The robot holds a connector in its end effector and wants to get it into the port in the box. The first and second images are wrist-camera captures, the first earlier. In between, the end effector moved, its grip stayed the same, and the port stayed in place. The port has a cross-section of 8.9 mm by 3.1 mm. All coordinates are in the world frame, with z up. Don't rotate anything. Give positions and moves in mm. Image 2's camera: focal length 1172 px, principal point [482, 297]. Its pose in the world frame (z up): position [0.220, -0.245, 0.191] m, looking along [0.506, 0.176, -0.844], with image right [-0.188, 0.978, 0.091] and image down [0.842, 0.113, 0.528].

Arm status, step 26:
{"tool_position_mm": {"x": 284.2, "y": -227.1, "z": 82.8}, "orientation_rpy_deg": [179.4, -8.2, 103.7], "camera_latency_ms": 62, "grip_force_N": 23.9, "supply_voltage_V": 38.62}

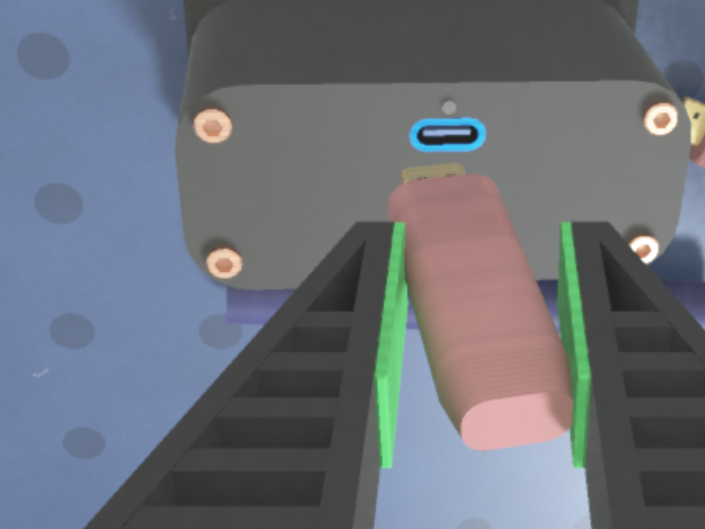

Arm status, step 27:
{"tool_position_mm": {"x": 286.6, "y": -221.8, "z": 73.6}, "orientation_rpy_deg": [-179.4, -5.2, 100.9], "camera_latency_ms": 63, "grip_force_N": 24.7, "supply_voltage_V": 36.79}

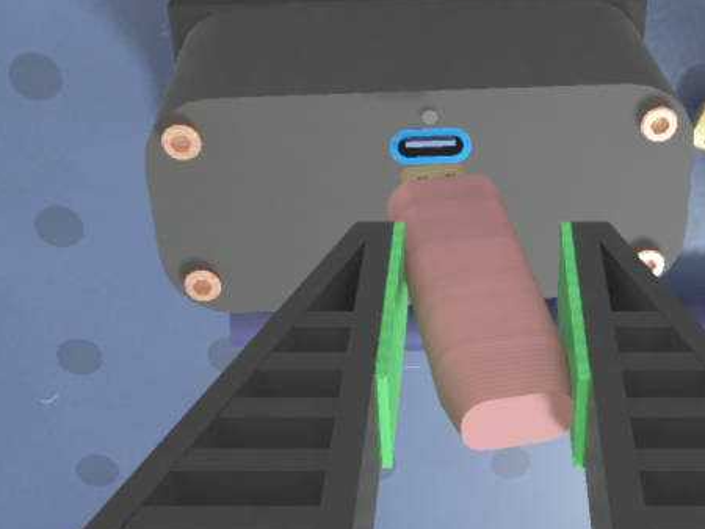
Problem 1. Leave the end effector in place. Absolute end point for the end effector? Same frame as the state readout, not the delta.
{"x": 286.6, "y": -221.8, "z": 73.6}

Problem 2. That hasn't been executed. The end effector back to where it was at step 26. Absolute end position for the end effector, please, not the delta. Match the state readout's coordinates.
{"x": 284.2, "y": -227.1, "z": 82.8}
